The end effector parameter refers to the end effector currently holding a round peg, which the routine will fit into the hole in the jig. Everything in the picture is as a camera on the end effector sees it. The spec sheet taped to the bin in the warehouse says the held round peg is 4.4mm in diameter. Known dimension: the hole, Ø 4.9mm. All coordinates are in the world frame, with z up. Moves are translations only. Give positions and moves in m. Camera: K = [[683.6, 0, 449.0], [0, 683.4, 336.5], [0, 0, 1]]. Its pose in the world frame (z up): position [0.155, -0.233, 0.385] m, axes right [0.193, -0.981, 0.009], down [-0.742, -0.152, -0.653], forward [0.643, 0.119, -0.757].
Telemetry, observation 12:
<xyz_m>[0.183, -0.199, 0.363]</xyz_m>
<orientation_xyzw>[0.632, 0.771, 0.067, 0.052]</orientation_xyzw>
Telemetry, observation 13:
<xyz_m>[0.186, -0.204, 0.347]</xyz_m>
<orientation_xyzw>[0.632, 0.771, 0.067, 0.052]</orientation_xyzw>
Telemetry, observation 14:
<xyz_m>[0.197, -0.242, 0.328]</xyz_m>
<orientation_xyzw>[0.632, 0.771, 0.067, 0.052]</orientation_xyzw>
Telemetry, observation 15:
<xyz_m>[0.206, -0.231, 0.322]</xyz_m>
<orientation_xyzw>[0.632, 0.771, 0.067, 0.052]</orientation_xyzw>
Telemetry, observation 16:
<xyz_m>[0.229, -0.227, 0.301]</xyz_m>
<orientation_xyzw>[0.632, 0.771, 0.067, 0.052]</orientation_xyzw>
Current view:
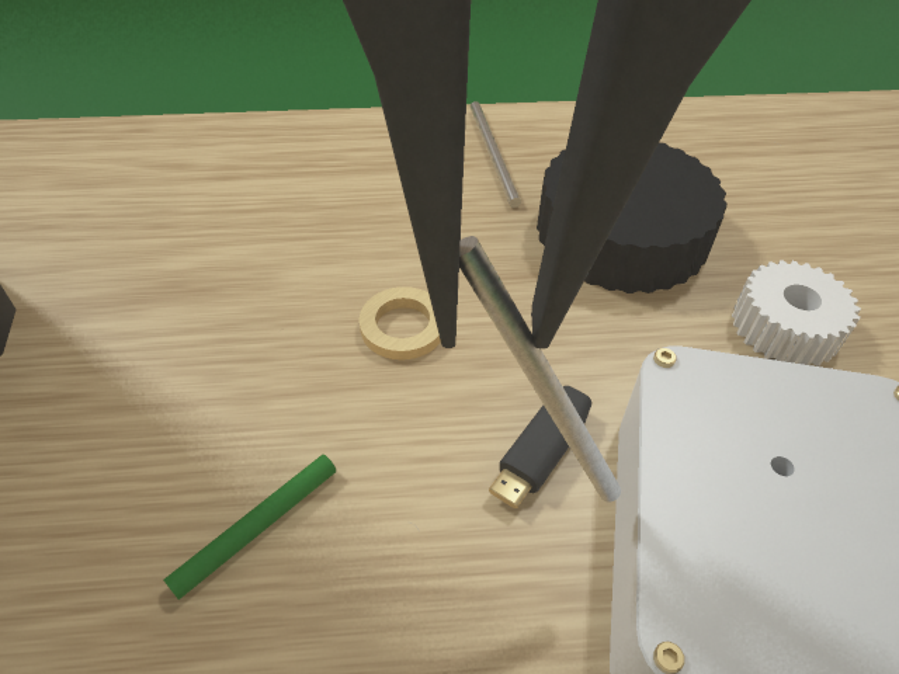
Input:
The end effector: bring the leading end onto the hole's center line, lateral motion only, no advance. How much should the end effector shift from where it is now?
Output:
[0.016, -0.037, 0.000]
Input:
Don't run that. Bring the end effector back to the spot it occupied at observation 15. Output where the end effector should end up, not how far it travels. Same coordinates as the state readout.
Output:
[0.206, -0.231, 0.322]
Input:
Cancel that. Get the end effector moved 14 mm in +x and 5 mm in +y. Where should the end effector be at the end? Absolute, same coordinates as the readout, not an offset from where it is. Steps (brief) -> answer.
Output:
Now at [0.229, -0.227, 0.301]
Move by [0.014, 0.005, 0.000]
x: 0.229 + 0.014 = 0.243
y: -0.227 + 0.005 = -0.222
z: 0.301 + 0.000 = 0.301
Answer: [0.243, -0.222, 0.301]
